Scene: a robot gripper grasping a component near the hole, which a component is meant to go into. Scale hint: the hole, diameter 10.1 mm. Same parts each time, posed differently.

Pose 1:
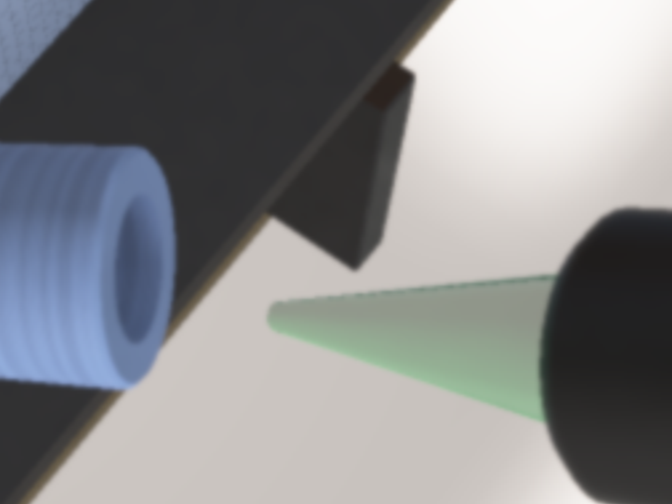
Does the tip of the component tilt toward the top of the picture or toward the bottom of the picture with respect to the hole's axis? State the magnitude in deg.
Up, 2°
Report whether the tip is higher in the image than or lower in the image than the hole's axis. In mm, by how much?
Lower, 2 mm
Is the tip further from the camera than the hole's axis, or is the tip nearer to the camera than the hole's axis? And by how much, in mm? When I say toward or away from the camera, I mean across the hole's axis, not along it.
Nearer, 6 mm
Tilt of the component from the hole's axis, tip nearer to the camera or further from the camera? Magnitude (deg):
Further, 22°

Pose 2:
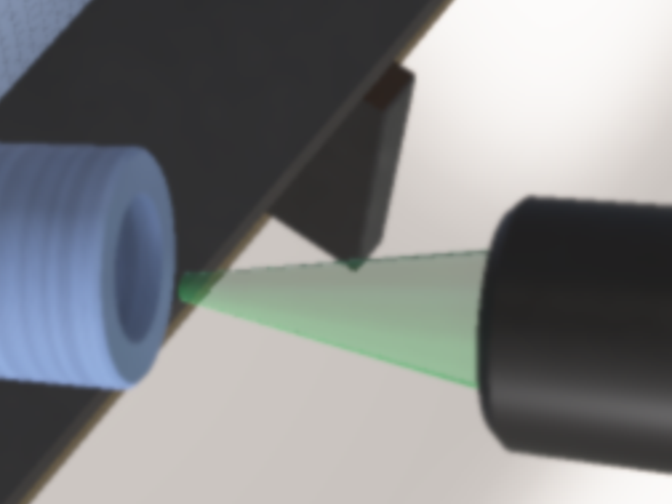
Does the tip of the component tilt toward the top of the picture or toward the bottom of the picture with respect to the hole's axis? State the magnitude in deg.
Up, 2°
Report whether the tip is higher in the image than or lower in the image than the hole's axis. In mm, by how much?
Lower, 1 mm
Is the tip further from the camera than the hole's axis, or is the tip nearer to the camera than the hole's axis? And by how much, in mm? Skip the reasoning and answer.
Further, 1 mm
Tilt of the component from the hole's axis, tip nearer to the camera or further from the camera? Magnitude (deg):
Further, 5°

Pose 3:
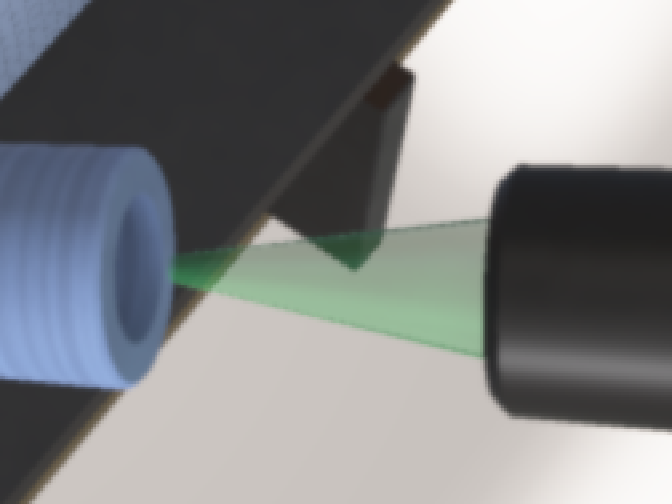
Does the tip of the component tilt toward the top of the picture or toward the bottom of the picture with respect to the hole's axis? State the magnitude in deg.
0°
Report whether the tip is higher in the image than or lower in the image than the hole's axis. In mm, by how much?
0 mm
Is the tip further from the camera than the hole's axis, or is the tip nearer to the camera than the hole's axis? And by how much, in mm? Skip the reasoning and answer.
0 mm
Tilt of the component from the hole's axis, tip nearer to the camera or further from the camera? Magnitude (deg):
0°

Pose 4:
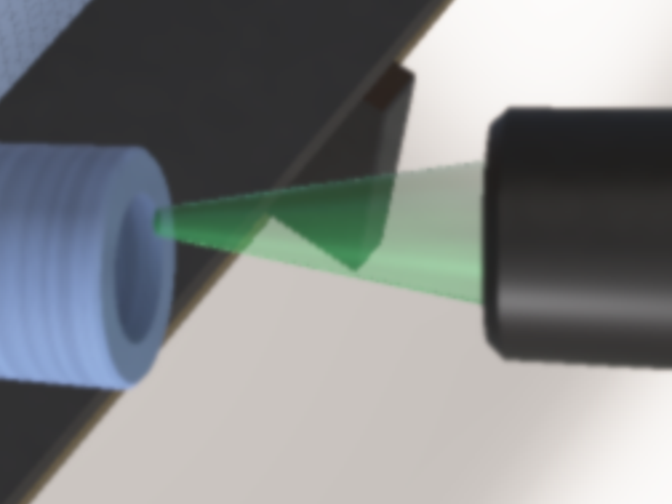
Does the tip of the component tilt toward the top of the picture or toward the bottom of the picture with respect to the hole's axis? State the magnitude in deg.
Down, 1°
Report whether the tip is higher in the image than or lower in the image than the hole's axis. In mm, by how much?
Higher, 3 mm
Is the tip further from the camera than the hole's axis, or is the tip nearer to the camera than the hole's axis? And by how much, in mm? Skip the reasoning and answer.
Nearer, 2 mm
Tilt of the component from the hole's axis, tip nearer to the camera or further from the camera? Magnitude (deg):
Nearer, 4°

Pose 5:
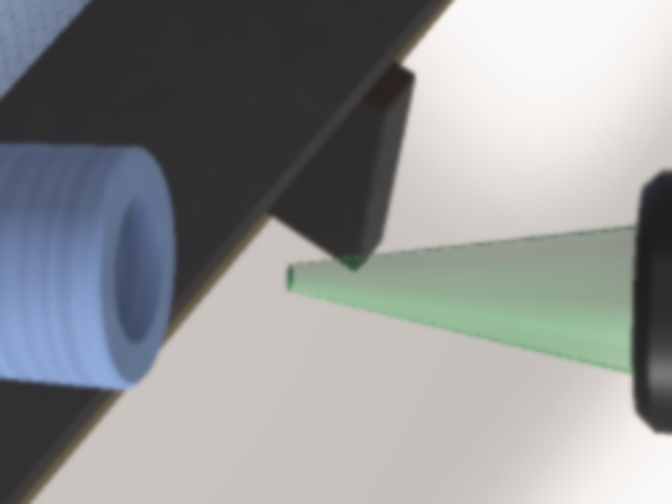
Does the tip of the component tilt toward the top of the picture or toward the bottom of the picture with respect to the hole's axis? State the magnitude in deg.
0°
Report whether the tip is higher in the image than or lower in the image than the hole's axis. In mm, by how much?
0 mm
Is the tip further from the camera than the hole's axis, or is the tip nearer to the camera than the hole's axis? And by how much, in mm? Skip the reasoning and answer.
0 mm
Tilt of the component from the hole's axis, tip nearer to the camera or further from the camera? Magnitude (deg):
0°

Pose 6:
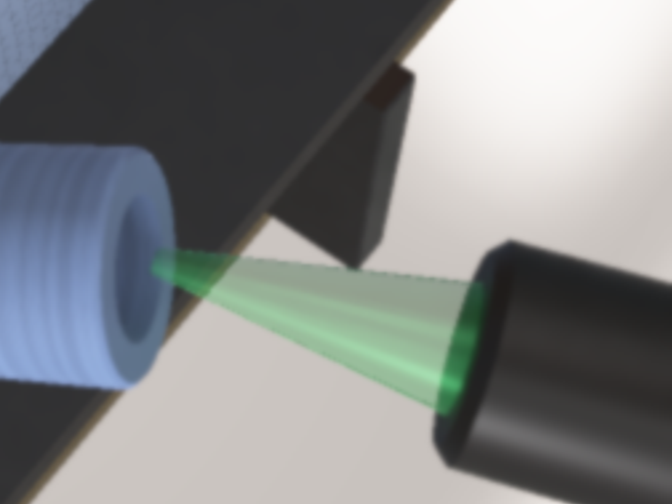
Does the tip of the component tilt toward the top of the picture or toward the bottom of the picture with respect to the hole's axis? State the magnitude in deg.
Up, 13°
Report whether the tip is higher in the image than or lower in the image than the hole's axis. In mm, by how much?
Higher, 1 mm
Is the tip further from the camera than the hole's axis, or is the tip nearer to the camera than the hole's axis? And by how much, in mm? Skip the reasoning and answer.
Further, 2 mm
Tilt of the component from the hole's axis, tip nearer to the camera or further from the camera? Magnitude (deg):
Nearer, 16°

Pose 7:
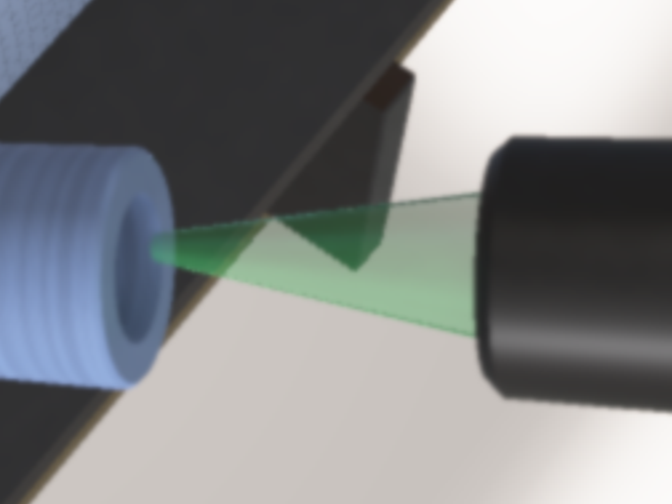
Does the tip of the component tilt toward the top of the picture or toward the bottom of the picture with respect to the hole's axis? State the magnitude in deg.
0°
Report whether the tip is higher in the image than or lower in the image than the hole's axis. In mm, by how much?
Higher, 1 mm
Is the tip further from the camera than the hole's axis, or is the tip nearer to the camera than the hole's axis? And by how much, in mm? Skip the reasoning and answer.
Nearer, 4 mm
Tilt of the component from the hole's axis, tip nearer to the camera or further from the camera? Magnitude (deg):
0°

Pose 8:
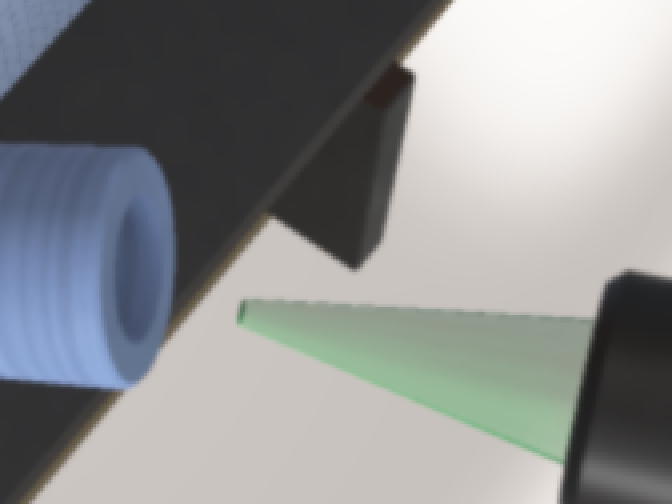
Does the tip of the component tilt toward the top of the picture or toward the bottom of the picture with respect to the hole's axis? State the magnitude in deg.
Up, 9°
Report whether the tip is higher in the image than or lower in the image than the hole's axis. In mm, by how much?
Lower, 2 mm
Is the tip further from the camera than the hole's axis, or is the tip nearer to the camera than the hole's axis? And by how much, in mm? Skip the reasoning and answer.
Nearer, 1 mm
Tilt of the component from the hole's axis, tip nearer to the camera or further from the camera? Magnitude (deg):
Nearer, 3°
